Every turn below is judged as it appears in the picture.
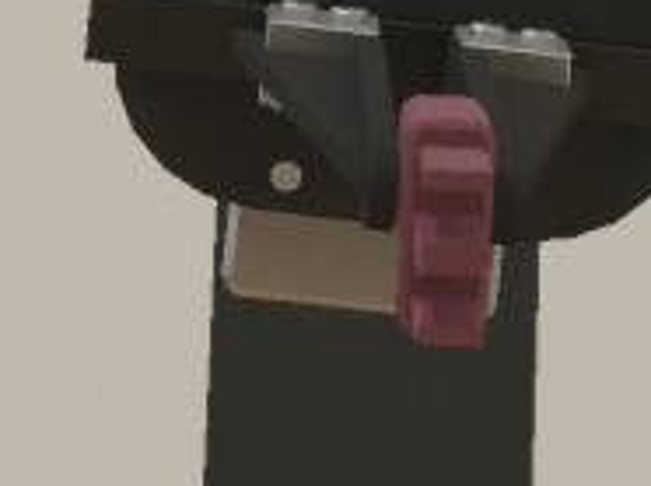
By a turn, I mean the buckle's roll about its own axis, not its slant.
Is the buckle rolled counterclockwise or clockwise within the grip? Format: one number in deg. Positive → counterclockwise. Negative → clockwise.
4
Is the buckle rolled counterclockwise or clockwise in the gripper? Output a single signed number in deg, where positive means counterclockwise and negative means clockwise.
4
